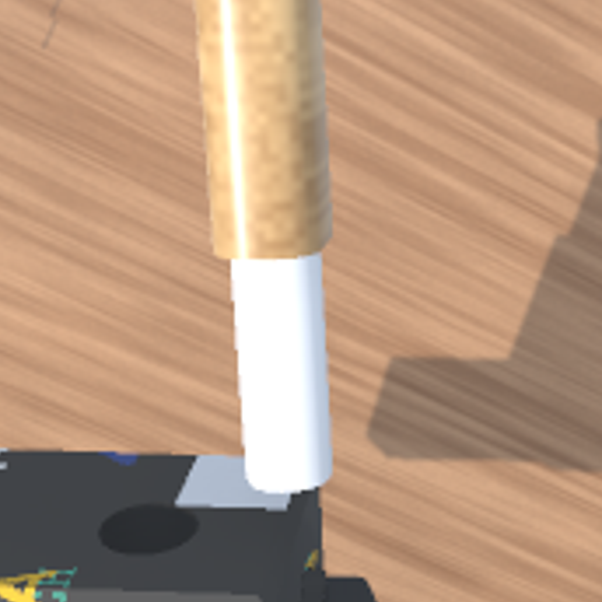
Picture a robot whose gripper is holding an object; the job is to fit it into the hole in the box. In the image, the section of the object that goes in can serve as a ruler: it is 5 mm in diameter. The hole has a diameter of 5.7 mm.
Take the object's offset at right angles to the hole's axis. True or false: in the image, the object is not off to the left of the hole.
True
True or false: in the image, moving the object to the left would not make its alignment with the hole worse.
True
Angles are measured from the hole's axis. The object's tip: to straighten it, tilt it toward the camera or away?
Away, by 9°.
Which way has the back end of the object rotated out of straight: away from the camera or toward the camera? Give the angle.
Away from the camera, 9°
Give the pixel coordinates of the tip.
(290, 477)
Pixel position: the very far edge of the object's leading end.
(287, 462)
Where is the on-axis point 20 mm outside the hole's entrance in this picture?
(116, 203)
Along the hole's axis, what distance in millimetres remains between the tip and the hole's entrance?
2.9 mm
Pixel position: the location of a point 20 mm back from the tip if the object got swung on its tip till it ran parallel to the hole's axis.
(272, 147)
